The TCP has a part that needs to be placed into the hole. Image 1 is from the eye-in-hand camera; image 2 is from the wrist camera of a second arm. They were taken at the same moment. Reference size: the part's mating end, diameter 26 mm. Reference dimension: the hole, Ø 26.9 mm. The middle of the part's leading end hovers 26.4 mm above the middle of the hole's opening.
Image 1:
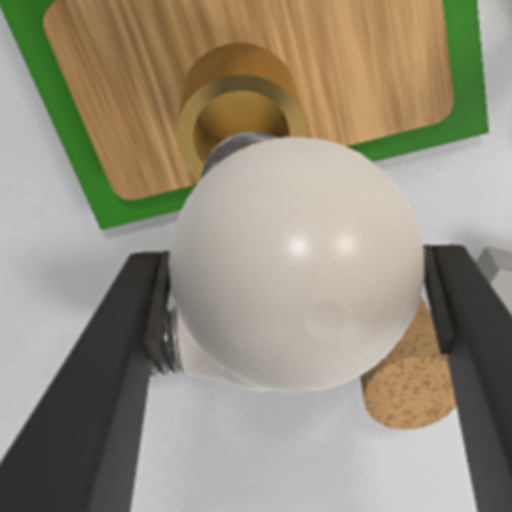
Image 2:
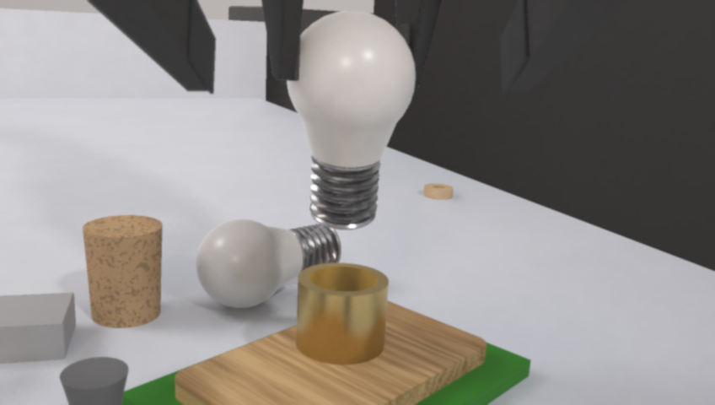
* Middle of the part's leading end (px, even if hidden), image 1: [250, 181]
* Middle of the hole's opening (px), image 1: [241, 137]
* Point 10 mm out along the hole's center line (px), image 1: [242, 153]
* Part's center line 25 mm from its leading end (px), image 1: [267, 213]
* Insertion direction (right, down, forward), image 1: [-0.05, -0.54, 0.84]
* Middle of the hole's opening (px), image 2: [343, 278]
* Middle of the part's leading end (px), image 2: [343, 214]
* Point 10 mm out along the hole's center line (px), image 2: [344, 254]
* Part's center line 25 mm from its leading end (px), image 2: [346, 154]
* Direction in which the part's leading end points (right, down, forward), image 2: [-0.06, 0.88, 0.48]
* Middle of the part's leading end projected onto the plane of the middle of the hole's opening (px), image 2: [339, 279]
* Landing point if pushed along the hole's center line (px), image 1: [247, 137]
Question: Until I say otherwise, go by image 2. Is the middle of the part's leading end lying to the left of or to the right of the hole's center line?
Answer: Left
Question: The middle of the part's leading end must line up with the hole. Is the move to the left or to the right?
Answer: Right
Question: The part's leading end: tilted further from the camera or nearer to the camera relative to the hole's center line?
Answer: Further
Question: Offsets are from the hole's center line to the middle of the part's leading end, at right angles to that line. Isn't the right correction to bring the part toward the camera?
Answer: No
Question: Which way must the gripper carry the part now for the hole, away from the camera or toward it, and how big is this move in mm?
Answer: Away from the camera, 0.9 mm.
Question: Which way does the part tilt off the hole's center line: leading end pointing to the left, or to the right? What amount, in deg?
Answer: 0°
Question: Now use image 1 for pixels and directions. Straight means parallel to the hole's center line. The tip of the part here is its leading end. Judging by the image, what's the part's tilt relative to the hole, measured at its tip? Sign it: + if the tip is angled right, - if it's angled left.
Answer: -7°
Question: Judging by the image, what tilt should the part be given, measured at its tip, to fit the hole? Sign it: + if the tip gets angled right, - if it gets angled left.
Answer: 7°
